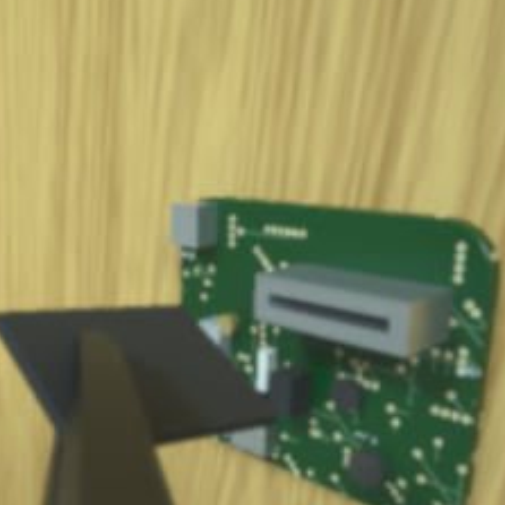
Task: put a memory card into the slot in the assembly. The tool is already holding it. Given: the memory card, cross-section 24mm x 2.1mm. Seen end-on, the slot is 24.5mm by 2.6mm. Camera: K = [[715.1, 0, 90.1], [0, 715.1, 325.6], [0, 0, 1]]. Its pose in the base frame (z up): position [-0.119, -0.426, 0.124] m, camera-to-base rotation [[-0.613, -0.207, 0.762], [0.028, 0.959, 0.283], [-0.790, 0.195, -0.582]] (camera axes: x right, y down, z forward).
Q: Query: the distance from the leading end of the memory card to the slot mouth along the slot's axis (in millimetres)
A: 32.2 mm
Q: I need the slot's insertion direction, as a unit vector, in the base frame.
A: [0.00, 0.00, -1.00]
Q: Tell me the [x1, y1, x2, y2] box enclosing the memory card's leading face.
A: [177, 303, 281, 425]
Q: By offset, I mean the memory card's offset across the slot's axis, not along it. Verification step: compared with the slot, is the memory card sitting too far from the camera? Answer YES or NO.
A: NO
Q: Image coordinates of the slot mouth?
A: (324, 312)
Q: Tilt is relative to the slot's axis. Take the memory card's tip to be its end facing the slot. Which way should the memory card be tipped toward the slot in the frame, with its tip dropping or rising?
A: rising
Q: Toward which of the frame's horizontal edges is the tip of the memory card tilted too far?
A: Toward the bottom edge
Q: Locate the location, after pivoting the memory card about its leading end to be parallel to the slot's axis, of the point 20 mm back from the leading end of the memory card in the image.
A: (117, 395)
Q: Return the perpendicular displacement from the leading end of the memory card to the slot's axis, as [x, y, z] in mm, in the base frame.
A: [5.8, 0.0, 0.0]
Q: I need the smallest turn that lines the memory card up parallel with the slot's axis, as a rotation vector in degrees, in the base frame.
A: [-8, -4, 0]
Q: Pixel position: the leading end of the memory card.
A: (224, 360)
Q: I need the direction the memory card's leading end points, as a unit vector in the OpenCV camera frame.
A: [0.83, -0.05, 0.56]
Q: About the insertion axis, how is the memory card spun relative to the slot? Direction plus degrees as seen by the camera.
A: CW 27°
